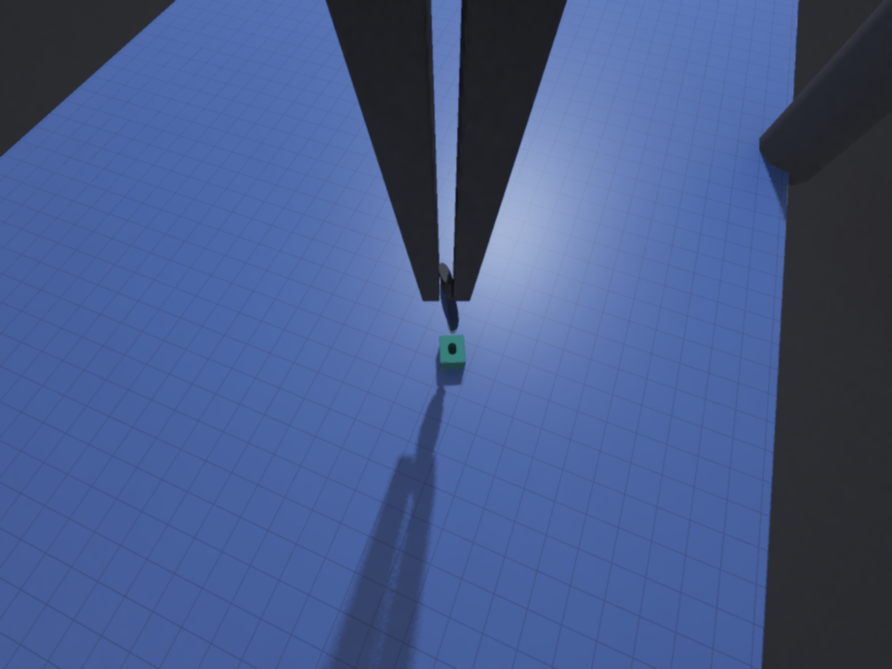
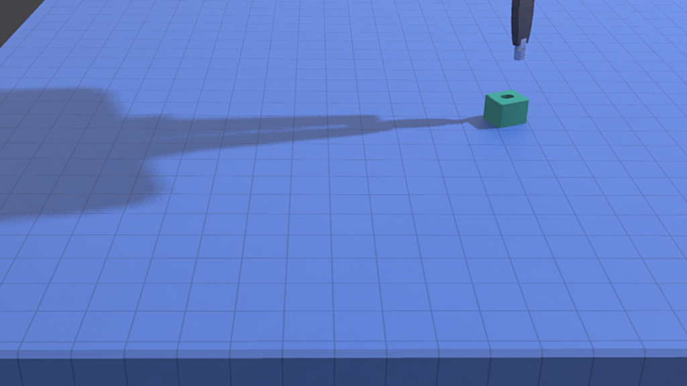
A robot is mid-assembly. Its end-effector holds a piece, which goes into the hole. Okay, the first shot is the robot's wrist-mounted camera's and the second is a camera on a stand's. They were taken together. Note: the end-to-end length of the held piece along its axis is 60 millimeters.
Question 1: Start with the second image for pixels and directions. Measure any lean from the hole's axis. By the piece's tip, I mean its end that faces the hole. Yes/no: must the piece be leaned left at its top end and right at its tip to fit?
no
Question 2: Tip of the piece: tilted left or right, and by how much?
Right by 2.7°
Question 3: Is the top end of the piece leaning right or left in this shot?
Left.
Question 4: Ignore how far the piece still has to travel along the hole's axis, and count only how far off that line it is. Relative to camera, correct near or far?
Near
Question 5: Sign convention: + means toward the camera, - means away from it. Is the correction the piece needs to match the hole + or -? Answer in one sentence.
The correction is +.
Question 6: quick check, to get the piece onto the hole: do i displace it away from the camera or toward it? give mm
toward the camera, 2.8 mm
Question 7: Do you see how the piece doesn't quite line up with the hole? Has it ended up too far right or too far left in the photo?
It's ended up too far right.
